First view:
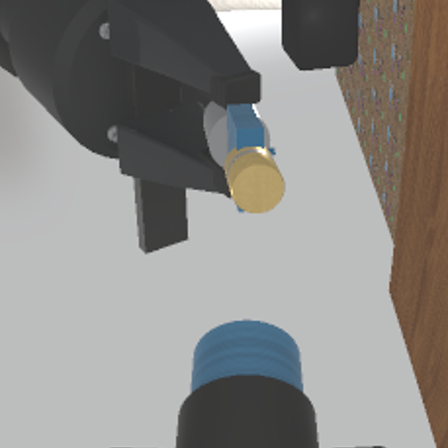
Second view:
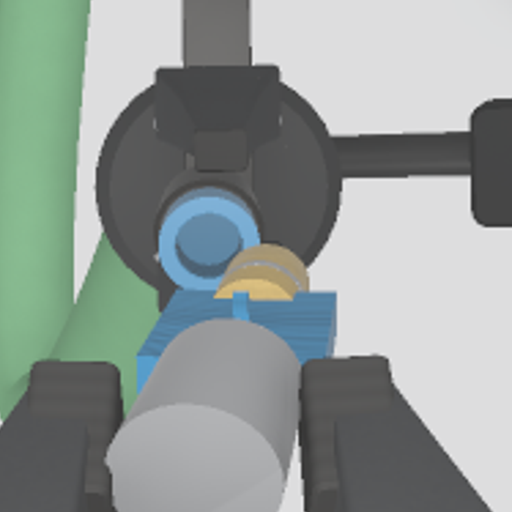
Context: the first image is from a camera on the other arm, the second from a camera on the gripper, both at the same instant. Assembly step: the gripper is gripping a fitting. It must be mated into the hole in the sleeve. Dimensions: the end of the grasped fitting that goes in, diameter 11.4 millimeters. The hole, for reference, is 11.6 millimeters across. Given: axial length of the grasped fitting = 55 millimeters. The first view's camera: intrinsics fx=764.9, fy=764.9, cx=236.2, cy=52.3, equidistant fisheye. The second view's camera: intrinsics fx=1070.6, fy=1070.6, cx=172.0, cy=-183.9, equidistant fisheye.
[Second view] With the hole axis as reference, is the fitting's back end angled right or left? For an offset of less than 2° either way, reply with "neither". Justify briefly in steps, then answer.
Tip at [267, 282]
50 mm back along its center line: [203, 455]
If it were straight, that would be at [298, 396]
The difference has a component of 94.5 px left
At about 11.33 px/mm, that's 94.5 / 11.33 = 8.3 mm
Its back end leans asin(8.3 / 50) = 10° that way, so its tip points right
=> Left

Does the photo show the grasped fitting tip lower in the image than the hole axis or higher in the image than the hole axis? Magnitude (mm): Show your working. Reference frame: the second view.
Tip at [267, 282], hole at [209, 246]
Gap along the axis ≈ 43.4 mm
Pushed straight in, it lands at [253, 230]
Its miss has a component of 15.0 px toward the top of the picture
Scale that way ≈ 5.57 px/mm
Offset = 15.0 / 5.57 = 2.7 mm
=> Higher, 2.7 mm

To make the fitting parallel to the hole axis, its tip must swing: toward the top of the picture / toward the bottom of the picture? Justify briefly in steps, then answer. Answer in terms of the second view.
Tip at [267, 282]
50 mm back along its center line: [203, 455]
If it were straight, that would be at [298, 396]
The difference has a component of 60.9 px toward the bottom of the picture
At about 10.1 px/mm, that's 60.9 / 10.1 = 6.0 mm
Its back end leans asin(6.0 / 50) = 7° that way, so its tip points toward the top of the picture
=> Down
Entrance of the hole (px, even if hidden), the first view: [246, 360]
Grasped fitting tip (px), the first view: [258, 189]
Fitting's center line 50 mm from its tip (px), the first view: [233, 125]
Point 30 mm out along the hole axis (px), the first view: [246, 256]
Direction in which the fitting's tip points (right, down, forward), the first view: [0.11, 0.18, -0.98]
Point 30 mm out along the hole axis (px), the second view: [209, 281]
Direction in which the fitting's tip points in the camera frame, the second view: [0.20, 0.10, 0.98]
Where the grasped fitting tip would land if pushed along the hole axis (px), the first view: [262, 325]

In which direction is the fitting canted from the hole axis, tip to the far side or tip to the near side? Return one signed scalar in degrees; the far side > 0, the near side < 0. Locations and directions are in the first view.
-10

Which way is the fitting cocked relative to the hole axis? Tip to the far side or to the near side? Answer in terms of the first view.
Near side
